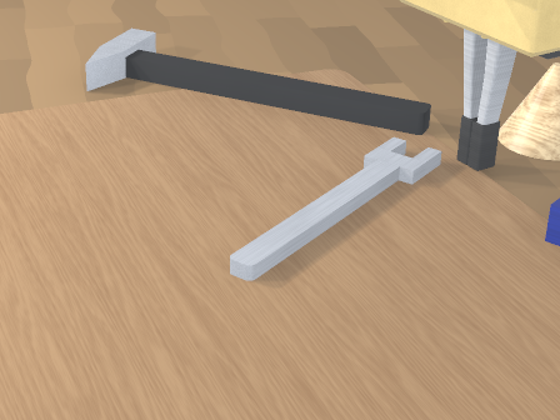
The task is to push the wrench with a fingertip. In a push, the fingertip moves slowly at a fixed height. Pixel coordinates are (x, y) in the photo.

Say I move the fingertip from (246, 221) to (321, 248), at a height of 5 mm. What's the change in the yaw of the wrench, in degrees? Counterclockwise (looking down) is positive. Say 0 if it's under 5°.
21
